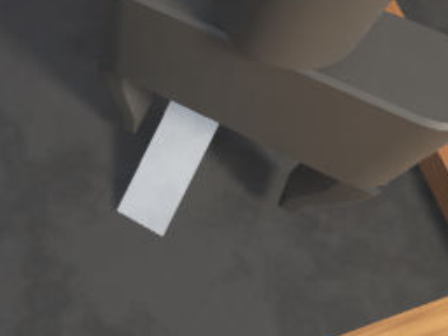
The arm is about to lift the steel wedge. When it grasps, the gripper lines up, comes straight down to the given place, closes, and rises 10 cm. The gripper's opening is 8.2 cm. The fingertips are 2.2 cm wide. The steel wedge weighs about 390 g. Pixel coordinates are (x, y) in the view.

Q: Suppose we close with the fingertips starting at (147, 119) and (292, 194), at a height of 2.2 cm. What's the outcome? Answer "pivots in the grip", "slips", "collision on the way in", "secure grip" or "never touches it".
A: secure grip
